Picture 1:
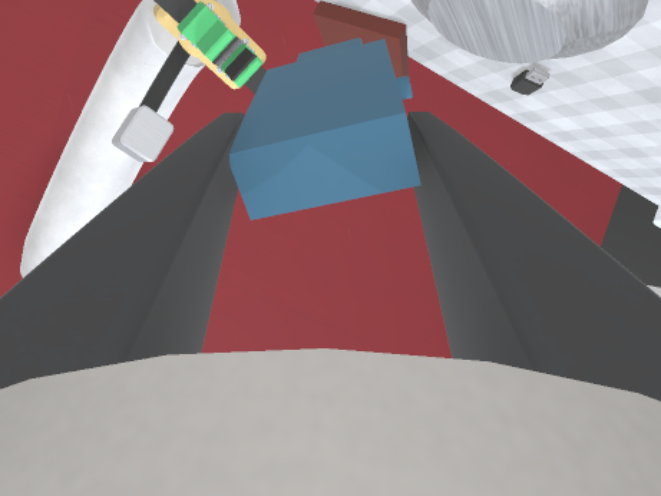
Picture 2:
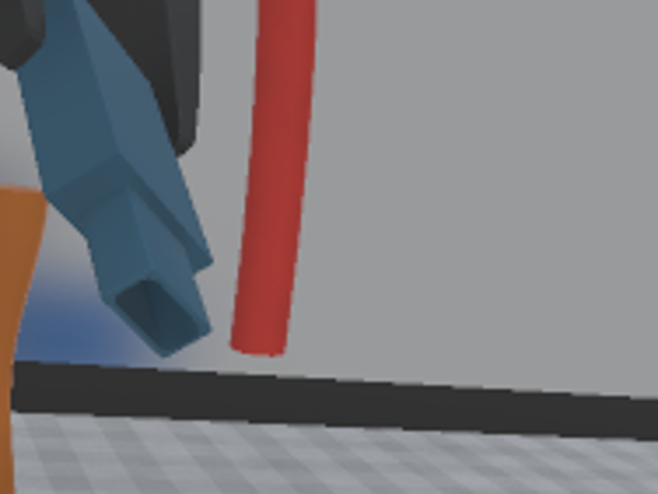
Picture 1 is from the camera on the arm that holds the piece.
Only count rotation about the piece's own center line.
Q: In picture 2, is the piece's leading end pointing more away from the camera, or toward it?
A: toward

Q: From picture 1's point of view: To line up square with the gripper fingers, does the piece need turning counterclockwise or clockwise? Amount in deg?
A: clockwise, 15 degrees

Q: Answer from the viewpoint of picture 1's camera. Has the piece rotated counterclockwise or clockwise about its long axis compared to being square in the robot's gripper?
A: counterclockwise
